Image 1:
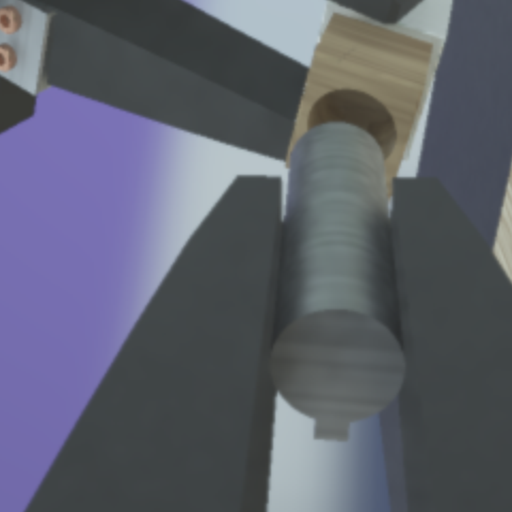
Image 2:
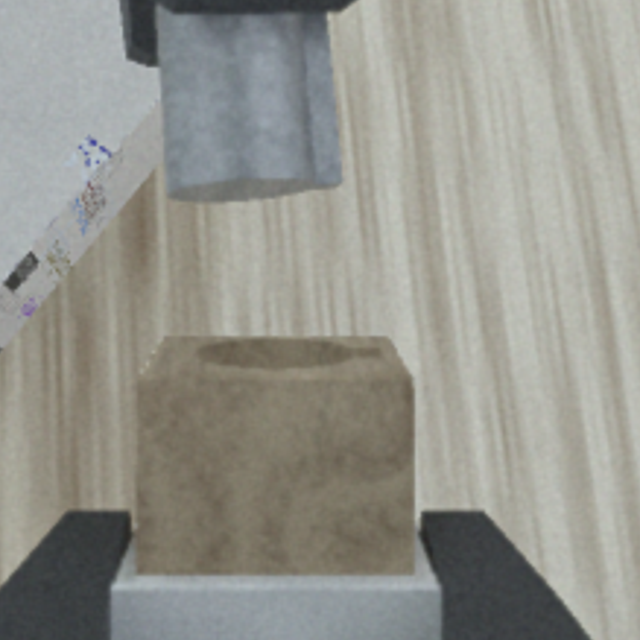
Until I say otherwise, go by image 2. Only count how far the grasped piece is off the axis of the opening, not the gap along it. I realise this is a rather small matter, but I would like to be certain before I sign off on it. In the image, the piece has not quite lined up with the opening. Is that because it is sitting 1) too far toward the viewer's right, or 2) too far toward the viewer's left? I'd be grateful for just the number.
2
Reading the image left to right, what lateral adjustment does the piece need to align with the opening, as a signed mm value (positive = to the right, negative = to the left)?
+2.6 mm
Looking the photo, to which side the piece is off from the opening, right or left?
Left
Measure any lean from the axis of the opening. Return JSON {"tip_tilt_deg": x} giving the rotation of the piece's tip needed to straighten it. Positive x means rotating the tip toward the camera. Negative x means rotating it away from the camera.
{"tip_tilt_deg": -11}
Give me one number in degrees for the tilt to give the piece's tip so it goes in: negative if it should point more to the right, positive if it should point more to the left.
+4°
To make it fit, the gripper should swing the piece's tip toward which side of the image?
Left
